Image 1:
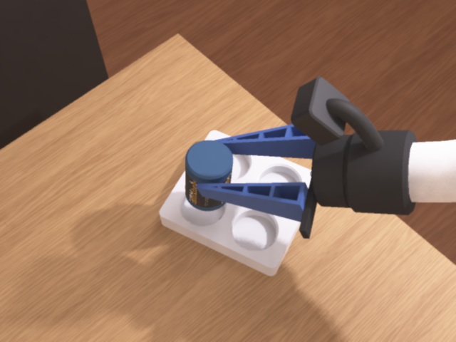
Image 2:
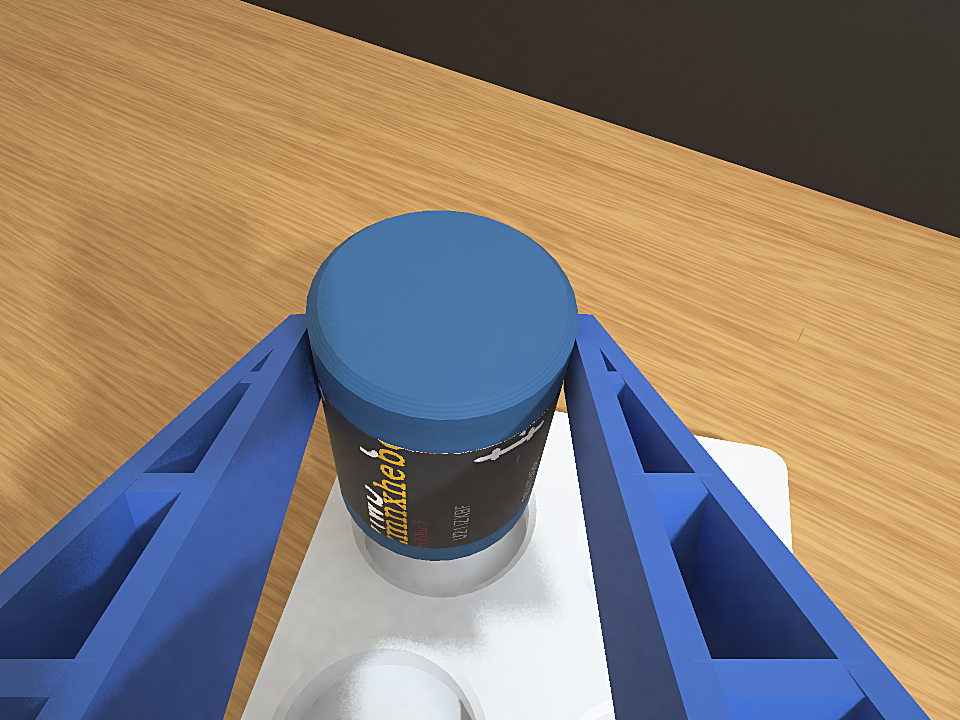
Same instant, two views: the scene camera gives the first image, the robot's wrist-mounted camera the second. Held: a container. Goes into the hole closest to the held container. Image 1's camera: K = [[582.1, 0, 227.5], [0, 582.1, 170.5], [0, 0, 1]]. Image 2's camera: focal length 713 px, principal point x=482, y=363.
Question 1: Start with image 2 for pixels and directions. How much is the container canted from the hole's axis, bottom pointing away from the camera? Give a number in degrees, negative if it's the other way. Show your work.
If it were straight, the container would be seen about 31° from end-on
It's seen about 27° from end-on
Its tail end leans 31 - 27 = 4° closer to the camera, so its bottom points farther from the camera
Answer: +4

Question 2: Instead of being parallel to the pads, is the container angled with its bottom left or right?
left

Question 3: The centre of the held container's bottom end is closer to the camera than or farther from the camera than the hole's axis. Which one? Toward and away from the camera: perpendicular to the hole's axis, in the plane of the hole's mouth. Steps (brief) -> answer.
Image 2: bottom at x=437, y=470, hole at x=444, y=506
Image 1: bottom at x=207, y=193, hole at x=202, y=205
Let g be the gap along the axis, d the offset away from image 2's camera, and s the offset to the right in image 2
s ≈ -0.9 mm
In image 2 it looks 8.5 mm out along the axis: 0.47 g + 0.88 d = 8.5
In image 1 it looks 5.8 mm across the axis (right is positive): -0.97 d + 0.26 s = 5.8
Solving: g = 29.7 mm, d = -6.2 mm
Answer: closer

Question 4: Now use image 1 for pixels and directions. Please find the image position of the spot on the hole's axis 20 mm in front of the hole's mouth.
x=201, y=196

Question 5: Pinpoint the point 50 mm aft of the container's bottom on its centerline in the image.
x=209, y=165

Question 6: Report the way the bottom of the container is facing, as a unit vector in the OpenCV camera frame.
[-0.06, 0.56, 0.83]

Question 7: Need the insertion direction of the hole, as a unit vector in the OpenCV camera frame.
[0.01, 0.52, 0.86]

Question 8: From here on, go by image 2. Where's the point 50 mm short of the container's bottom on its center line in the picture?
x=442, y=342

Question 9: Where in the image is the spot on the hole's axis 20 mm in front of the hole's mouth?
x=440, y=469

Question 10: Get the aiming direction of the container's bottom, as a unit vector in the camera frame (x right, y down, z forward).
[-0.07, 0.58, 0.81]

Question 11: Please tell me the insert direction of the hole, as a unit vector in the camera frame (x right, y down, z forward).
[0.00, 0.63, 0.77]

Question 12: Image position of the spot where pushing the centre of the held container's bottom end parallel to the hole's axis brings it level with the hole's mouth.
x=442, y=527

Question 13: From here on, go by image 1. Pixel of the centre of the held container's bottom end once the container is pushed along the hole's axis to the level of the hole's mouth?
x=208, y=206
